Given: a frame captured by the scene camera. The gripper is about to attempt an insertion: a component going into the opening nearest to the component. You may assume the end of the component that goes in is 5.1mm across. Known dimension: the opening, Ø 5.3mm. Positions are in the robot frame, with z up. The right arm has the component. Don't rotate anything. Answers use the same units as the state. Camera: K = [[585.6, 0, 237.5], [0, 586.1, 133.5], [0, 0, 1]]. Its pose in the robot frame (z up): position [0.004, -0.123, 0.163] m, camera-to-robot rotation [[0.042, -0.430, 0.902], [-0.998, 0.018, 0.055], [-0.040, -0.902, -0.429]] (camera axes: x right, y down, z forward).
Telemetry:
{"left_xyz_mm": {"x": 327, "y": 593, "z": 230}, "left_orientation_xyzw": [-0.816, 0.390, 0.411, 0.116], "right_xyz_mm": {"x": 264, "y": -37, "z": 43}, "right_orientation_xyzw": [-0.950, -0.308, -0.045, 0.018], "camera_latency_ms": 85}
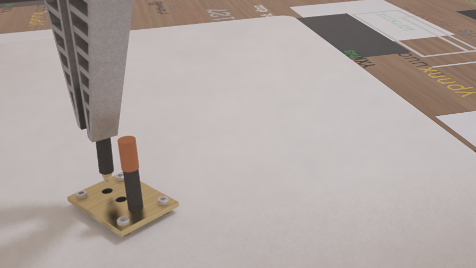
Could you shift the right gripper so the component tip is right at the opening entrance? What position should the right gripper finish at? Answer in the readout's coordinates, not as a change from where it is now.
{"x": 263, "y": -36, "z": 37}

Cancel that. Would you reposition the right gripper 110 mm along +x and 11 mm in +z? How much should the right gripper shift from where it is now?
{"x": 110, "y": 0, "z": 11}
